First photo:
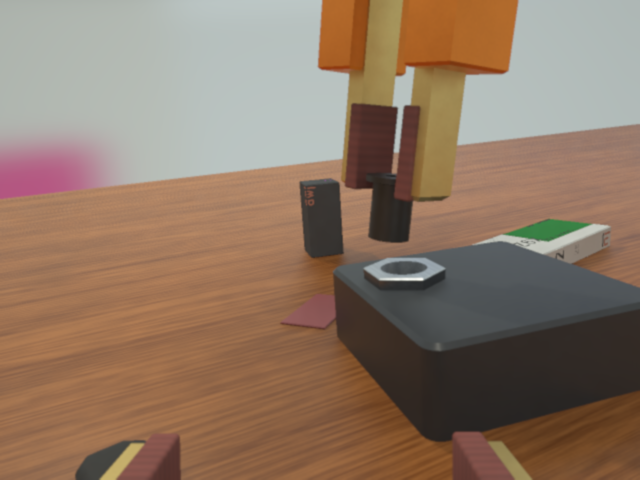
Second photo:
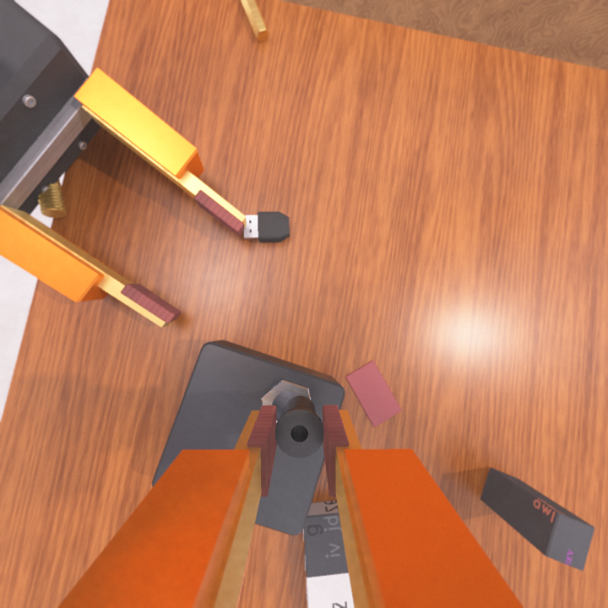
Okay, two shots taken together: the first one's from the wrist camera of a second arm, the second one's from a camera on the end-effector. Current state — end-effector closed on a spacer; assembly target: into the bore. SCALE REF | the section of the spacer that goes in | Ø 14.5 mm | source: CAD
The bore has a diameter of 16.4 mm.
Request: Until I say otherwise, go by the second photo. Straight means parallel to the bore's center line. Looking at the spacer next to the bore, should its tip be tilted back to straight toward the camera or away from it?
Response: Its tip should be tilted back away from the camera.
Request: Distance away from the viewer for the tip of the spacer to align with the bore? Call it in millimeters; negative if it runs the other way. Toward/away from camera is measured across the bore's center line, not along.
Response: 1
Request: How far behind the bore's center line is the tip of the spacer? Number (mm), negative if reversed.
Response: -1
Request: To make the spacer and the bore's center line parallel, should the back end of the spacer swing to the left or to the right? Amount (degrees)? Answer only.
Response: 5° right
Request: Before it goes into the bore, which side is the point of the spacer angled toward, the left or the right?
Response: It's angled toward the right.
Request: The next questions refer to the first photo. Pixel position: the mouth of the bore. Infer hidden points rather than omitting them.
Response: (403, 267)
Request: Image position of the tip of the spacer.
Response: (388, 238)
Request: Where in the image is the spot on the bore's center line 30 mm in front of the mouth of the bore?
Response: (401, 182)
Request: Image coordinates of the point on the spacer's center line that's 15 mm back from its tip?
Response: (392, 196)
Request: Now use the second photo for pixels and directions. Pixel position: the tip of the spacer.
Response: (300, 410)
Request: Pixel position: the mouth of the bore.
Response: (287, 407)
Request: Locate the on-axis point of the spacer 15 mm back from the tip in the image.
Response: (299, 425)
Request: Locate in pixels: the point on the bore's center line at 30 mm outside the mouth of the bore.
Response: (288, 428)
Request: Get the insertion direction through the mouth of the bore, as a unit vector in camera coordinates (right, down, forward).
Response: [-0.06, 0.09, 0.99]
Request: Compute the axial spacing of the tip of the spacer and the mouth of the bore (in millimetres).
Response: 10
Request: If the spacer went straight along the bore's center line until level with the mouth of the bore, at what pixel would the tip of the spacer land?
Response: (299, 405)
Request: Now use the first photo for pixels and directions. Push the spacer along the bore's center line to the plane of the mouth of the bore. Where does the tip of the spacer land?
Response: (389, 265)
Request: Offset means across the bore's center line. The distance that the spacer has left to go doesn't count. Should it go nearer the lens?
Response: Yes
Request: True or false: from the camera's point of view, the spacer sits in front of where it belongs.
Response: False
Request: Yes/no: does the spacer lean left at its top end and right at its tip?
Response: no
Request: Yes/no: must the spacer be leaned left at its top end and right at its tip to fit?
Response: yes
